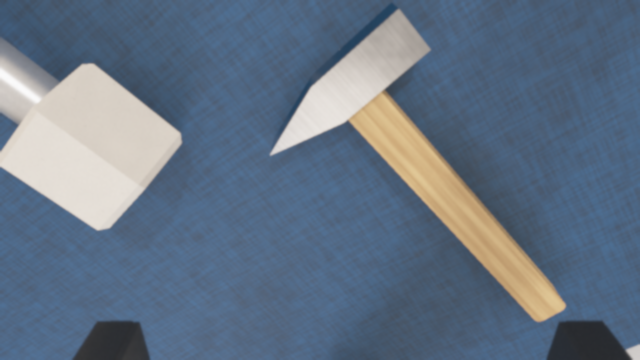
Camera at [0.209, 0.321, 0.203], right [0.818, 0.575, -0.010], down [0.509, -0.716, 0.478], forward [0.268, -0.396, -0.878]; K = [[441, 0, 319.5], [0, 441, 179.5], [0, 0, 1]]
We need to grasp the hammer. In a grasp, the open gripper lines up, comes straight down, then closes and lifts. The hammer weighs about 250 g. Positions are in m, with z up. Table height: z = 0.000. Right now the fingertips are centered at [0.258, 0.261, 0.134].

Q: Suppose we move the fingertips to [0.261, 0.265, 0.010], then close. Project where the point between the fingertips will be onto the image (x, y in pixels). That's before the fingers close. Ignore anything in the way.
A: [345, 126]

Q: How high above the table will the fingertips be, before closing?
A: 0.010 m

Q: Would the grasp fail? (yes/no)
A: no
